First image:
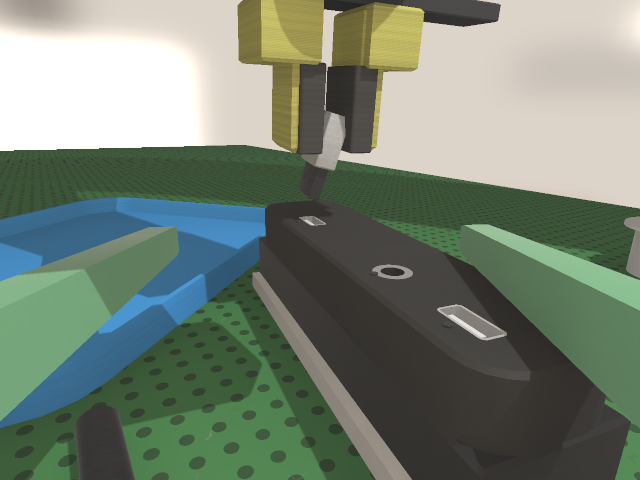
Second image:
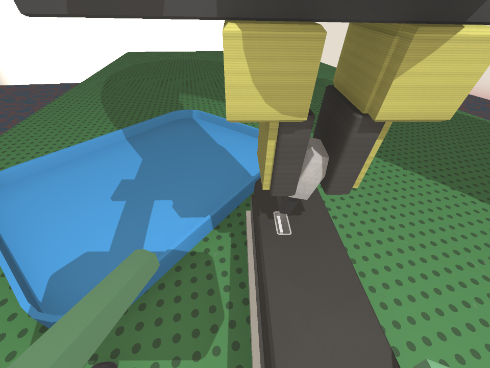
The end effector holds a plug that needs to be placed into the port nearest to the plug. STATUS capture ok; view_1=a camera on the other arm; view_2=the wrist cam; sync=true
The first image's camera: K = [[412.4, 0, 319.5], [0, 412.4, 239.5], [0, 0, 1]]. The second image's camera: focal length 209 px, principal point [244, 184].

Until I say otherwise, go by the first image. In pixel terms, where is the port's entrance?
[312, 220]
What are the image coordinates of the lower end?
[308, 194]
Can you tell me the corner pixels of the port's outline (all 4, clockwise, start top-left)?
[300, 217], [312, 216], [325, 224], [311, 225]
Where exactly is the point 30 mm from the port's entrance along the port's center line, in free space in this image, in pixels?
[313, 140]
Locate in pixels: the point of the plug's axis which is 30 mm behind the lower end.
[331, 116]
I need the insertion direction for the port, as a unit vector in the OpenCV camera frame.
[-0.02, 0.96, 0.29]
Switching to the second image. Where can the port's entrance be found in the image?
[282, 222]
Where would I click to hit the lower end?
[282, 203]
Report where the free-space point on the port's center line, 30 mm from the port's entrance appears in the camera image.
[292, 168]
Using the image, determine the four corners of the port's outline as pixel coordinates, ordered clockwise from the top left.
[274, 212], [285, 212], [290, 233], [278, 233]
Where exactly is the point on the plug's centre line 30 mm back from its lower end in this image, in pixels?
[316, 149]
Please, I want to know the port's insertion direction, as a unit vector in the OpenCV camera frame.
[-0.02, 0.78, 0.63]
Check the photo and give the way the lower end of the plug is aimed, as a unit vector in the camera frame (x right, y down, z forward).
[-0.26, 0.67, 0.69]
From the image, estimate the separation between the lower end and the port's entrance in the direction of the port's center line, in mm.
9.6 mm
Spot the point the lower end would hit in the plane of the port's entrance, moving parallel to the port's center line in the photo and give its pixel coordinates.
[279, 217]
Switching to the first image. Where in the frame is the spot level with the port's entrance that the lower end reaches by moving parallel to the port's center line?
[307, 219]
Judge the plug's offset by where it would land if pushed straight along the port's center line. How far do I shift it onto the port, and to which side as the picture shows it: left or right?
1.7 mm to the right
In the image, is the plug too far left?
Yes
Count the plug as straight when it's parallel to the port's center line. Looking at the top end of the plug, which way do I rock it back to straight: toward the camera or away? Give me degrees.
Away from the camera, 2°
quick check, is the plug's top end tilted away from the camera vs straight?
no
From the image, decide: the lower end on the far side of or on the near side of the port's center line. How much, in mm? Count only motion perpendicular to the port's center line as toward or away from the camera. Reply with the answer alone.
Far side, 2.4 mm
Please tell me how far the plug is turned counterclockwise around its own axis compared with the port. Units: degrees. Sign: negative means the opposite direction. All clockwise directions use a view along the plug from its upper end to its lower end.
1
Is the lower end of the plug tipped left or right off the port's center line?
Left
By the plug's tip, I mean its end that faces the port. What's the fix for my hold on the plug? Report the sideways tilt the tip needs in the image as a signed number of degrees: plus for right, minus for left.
16°
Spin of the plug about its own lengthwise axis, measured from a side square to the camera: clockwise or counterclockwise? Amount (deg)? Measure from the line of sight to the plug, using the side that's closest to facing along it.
Counterclockwise, 25°
